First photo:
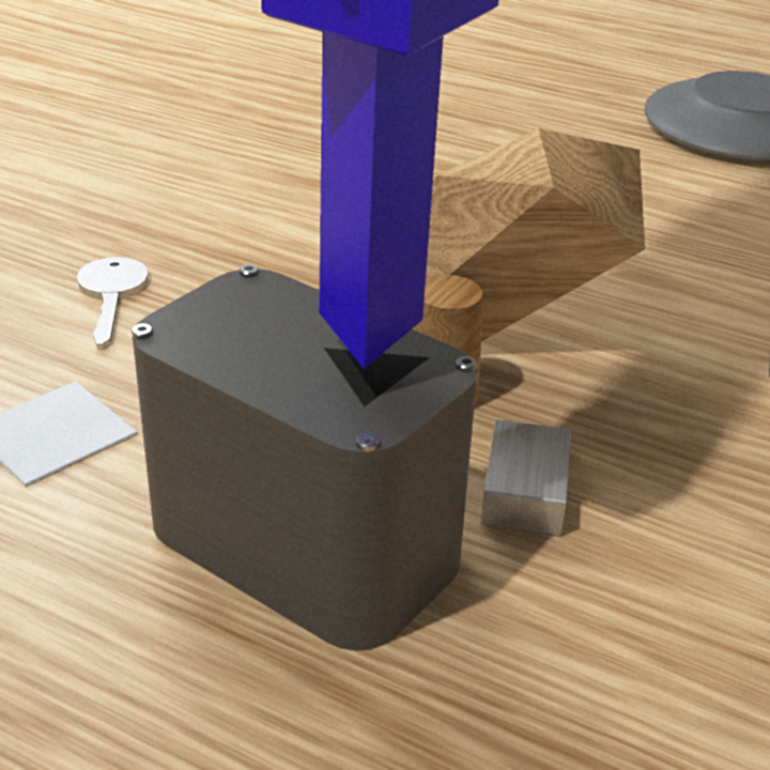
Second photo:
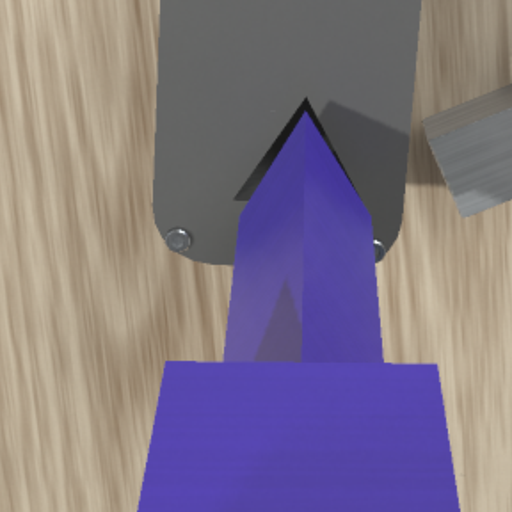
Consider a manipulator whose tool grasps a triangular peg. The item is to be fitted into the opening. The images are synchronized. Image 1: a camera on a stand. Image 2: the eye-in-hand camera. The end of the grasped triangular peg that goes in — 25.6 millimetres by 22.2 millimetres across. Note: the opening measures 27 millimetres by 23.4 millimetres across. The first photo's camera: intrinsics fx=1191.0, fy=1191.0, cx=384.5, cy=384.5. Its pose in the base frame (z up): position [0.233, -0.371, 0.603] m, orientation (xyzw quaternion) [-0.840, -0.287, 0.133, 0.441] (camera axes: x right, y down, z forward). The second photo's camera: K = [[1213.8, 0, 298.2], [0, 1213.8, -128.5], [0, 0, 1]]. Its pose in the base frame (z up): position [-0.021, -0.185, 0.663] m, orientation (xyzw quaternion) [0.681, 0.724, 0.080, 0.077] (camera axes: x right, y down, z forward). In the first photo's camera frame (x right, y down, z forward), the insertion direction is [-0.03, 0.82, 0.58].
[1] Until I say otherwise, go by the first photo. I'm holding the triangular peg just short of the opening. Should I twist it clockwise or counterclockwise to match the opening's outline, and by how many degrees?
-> Clockwise, 3.4 degrees.
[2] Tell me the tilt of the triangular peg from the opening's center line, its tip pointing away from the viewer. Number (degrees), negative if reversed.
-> 1.2
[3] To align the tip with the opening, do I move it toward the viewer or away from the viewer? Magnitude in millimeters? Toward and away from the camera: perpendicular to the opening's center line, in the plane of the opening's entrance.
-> toward, 1.8 mm
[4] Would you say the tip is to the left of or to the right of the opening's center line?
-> left
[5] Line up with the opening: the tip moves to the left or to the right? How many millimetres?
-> right, 1.3 mm
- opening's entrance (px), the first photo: (372, 369)
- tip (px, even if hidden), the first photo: (368, 337)
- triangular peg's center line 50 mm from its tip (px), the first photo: (376, 146)
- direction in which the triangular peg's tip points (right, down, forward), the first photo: [-0.04, 0.80, 0.59]
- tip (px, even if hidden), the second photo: (305, 178)
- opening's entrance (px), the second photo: (301, 168)
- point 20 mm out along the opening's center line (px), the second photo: (301, 218)
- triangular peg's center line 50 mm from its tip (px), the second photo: (303, 336)
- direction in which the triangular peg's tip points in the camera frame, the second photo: [0.01, -0.24, 0.97]
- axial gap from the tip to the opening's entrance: 8.2 mm
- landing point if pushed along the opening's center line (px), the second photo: (305, 159)
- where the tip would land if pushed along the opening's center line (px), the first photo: (367, 365)
